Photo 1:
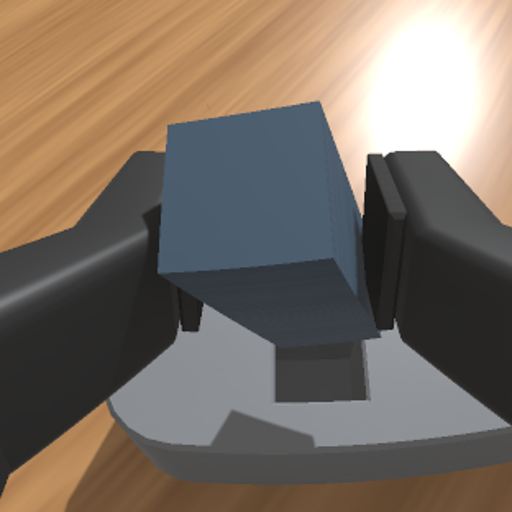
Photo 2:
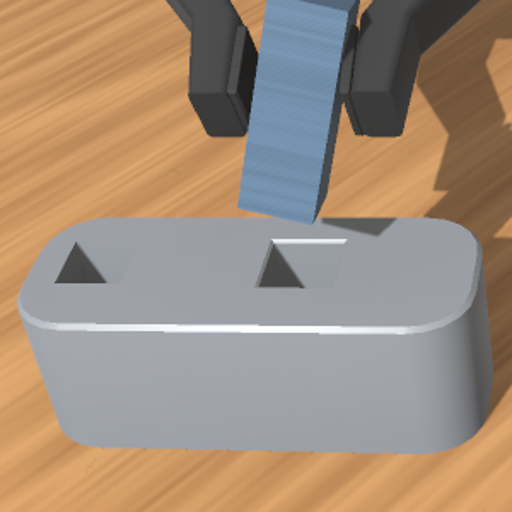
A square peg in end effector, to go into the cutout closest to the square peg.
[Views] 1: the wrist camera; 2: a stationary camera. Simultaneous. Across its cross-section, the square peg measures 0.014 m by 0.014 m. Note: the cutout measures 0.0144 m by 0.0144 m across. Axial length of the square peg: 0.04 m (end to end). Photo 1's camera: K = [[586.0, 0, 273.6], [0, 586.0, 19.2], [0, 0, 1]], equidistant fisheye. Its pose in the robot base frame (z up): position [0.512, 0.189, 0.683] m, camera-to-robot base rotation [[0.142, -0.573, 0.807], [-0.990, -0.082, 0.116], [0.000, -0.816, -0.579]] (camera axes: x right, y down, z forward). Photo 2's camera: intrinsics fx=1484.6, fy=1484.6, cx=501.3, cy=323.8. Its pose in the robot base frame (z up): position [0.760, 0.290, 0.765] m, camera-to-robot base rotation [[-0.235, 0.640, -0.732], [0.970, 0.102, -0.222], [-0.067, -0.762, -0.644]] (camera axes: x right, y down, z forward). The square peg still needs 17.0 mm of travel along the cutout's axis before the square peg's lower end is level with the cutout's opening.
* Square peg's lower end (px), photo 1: (327, 296)
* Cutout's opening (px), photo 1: (319, 360)
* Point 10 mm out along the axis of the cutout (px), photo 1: (323, 337)
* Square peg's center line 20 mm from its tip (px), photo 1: (296, 257)
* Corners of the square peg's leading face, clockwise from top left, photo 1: (277, 256), (371, 244), (381, 337), (280, 348)
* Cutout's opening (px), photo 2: (301, 263)
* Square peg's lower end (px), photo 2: (282, 202)
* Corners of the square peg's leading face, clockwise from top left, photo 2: (254, 180), (326, 196), (312, 225), (237, 208)
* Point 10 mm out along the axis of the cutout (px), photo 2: (293, 221)
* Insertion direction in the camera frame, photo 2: [0.07, 0.76, 0.64]
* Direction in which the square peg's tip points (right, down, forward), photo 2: [-0.21, 0.87, 0.46]
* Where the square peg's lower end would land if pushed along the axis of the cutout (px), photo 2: (297, 273)
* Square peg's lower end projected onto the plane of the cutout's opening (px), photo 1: (319, 342)
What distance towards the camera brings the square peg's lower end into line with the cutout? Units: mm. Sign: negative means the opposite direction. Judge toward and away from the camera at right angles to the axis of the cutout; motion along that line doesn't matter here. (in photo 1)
3.4
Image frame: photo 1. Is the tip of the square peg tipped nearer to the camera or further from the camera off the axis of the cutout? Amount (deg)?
17 deg further
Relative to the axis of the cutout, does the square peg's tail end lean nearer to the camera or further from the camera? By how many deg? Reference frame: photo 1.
17 deg nearer
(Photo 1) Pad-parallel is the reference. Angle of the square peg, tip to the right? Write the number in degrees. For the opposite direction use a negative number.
15
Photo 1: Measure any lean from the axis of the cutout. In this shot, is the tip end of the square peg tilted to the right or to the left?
It's tilted to the right.
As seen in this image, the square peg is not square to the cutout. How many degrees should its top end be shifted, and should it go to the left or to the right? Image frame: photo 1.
12 degrees, to the right
